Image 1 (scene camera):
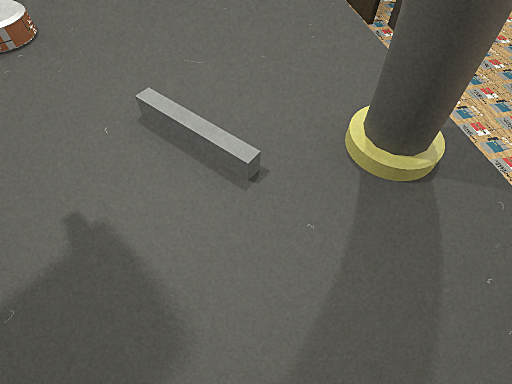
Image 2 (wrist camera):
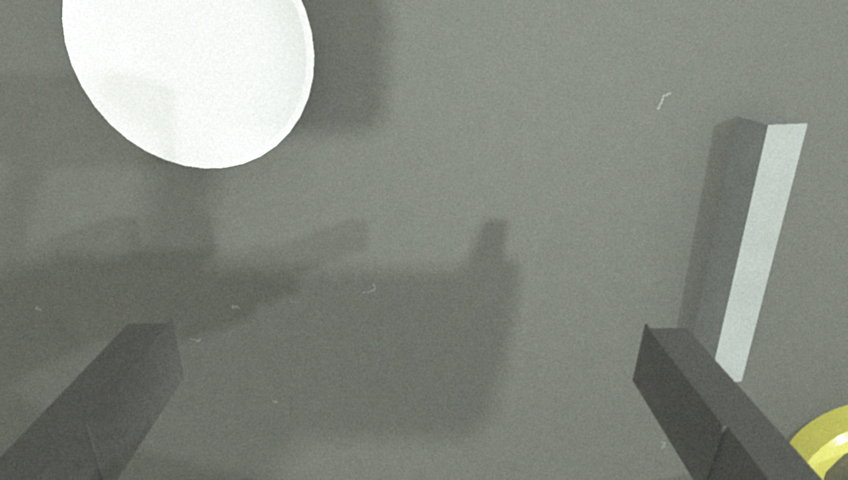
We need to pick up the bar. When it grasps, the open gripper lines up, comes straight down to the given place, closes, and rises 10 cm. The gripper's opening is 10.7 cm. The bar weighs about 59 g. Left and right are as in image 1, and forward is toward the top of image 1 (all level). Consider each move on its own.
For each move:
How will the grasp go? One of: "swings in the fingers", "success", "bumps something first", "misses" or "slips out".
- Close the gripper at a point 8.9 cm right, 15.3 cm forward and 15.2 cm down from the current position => success
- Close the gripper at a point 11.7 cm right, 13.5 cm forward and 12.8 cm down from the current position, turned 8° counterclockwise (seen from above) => misses
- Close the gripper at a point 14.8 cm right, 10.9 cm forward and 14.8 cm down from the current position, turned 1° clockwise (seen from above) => success
